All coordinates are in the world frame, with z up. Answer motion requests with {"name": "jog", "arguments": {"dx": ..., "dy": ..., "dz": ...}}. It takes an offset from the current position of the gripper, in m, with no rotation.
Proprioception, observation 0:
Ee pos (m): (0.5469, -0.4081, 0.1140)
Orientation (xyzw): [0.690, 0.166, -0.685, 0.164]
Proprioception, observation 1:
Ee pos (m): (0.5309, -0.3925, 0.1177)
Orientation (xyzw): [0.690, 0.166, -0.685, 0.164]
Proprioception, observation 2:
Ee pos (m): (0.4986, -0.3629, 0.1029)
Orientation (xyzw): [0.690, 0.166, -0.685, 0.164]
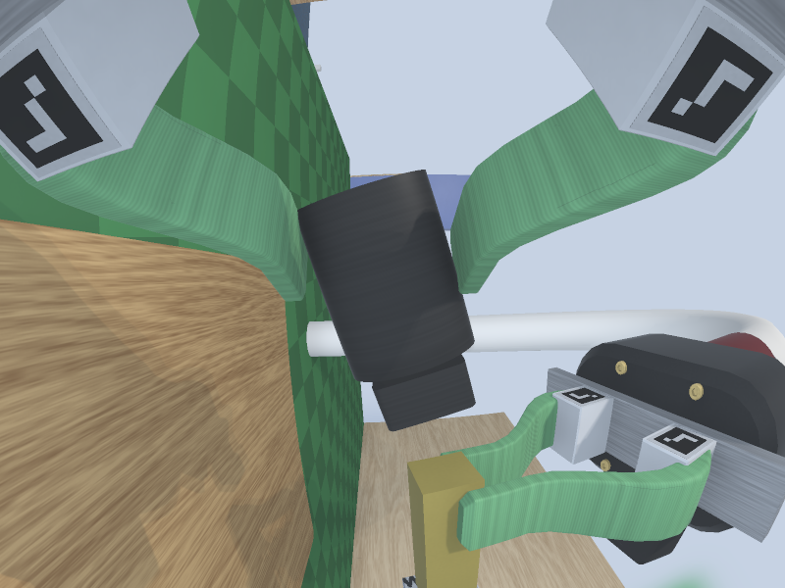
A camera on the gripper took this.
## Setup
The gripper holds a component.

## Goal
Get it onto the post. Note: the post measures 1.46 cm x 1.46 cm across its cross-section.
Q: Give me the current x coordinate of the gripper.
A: 0.4986

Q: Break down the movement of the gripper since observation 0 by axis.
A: (-0.0483, 0.0452, -0.0111)
